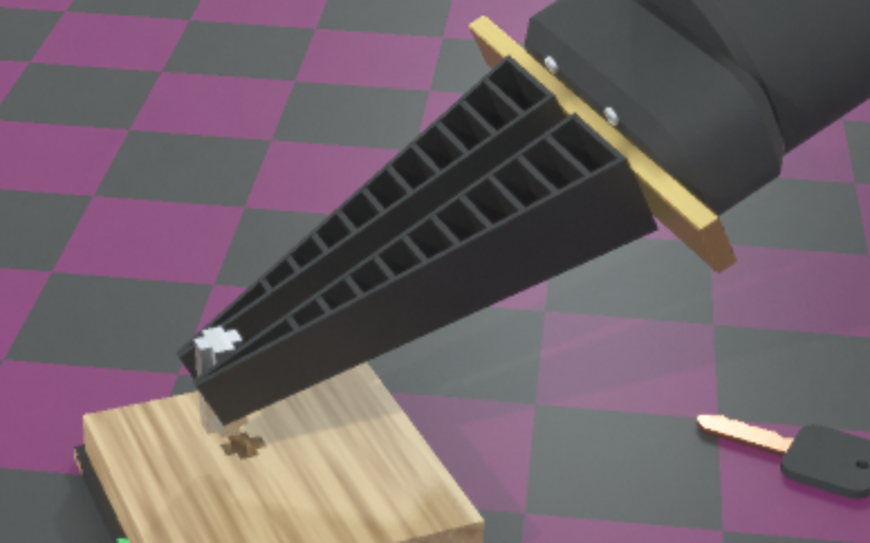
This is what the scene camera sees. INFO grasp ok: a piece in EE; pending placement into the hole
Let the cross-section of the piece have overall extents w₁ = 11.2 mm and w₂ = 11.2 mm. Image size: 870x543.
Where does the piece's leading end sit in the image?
(224, 424)

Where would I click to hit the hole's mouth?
(243, 445)

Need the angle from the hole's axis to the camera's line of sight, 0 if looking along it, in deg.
55

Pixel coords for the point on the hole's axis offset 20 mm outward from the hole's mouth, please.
(242, 383)

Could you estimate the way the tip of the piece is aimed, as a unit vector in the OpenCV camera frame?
[0.01, 0.86, 0.52]

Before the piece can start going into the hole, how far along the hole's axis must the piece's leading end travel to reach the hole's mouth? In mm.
9.5 mm

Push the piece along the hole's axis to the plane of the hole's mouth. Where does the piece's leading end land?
(225, 453)

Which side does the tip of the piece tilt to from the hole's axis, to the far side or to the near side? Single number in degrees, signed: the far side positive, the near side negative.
1

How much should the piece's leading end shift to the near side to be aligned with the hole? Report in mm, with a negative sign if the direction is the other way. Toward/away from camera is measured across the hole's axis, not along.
-3.3

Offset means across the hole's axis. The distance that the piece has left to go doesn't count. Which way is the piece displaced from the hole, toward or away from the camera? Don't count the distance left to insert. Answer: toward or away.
toward
